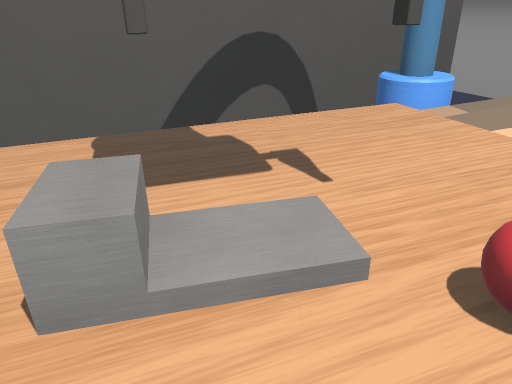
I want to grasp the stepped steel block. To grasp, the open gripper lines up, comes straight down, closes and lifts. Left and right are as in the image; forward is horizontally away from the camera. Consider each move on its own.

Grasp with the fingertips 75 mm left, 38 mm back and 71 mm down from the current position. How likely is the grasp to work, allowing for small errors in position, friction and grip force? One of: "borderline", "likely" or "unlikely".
likely

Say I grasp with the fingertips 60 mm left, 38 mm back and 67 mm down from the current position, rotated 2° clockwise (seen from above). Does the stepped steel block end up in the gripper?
Yes

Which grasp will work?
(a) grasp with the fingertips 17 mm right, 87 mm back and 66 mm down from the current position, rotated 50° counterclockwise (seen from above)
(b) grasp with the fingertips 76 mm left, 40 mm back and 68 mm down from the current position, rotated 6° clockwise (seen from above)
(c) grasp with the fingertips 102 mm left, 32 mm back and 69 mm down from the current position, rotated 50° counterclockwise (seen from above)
(b)

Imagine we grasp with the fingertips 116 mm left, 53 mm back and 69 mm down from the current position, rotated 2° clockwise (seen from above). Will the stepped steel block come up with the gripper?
No
